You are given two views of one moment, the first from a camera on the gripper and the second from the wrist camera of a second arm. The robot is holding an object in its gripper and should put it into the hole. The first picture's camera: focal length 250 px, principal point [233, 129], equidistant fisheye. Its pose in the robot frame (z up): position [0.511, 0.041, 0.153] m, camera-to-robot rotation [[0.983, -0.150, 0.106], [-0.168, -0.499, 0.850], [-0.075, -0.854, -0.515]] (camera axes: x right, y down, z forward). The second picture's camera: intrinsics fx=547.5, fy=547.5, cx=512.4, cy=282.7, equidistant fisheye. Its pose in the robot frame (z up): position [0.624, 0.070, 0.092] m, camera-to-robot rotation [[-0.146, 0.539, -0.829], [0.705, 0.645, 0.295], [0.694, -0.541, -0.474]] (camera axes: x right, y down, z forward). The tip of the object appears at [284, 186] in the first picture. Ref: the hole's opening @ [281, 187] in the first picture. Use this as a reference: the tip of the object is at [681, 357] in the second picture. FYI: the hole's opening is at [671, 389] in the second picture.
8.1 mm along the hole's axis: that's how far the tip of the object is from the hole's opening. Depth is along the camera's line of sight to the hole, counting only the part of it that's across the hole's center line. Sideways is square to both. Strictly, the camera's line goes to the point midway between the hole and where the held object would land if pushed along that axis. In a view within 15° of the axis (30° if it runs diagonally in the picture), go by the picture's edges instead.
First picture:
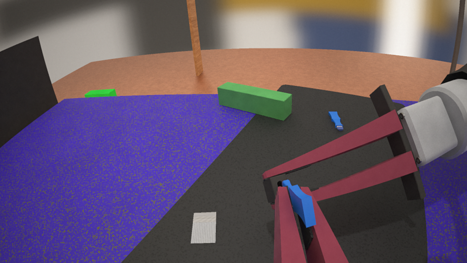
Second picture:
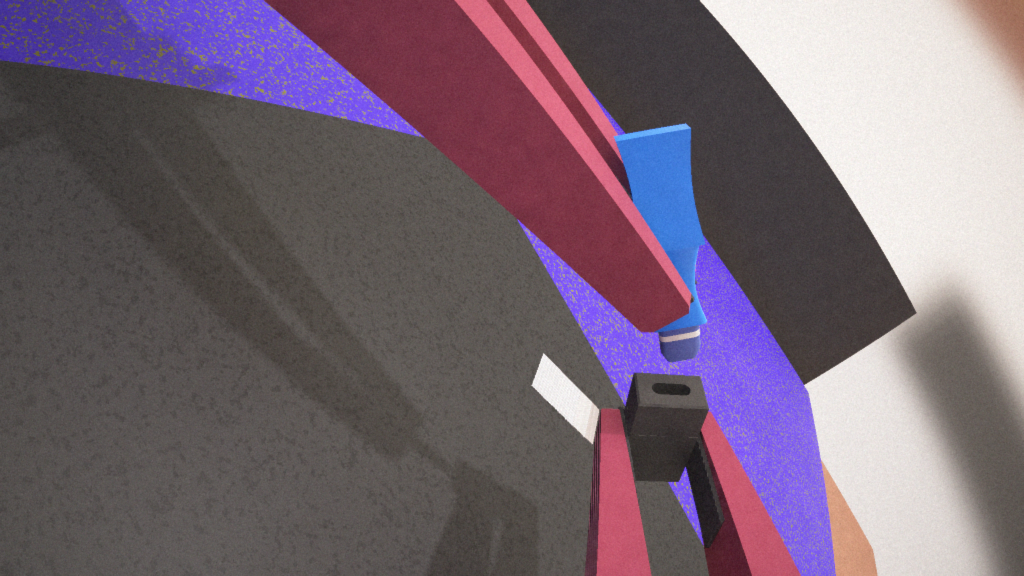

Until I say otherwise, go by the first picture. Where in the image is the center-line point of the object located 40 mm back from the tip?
[307, 210]
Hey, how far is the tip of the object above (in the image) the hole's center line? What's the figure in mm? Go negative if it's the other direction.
0.0
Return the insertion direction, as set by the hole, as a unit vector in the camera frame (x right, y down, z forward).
[-0.06, 0.30, 0.95]
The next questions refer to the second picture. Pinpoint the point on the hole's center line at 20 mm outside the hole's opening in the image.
[696, 306]
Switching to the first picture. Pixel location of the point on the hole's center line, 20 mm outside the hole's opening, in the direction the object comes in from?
[291, 184]
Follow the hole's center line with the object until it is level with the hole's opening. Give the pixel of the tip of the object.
[280, 187]
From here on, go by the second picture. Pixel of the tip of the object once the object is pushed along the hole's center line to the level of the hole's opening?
[671, 388]
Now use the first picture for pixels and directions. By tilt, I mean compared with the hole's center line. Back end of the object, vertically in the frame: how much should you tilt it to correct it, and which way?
18°, up
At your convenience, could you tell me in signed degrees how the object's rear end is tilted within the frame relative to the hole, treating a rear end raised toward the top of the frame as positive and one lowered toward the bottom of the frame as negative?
-18°
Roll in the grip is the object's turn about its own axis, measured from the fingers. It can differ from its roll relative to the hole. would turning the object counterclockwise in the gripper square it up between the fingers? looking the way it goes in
no
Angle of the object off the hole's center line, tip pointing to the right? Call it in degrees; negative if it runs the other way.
2
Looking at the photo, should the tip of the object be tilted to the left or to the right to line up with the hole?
To the left.
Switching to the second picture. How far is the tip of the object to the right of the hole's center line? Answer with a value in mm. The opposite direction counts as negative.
0.0
